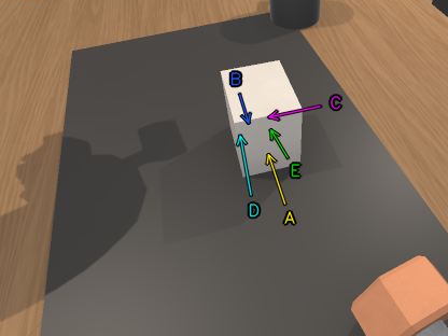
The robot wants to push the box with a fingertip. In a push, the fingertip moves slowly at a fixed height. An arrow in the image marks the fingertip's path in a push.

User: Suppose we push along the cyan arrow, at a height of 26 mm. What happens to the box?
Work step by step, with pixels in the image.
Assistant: The push goes from (251, 195) to (240, 135).
In the image, it goes mostly up.
The center of mass is at (261, 118). Projected to the push's height, it's at (261, 125).
The push's line passes left of the center of mass.
Pushing up, left of the center of mass, turns it clockwise.
Answer: It slides, and turns clockwise by about 45° (seen from above).
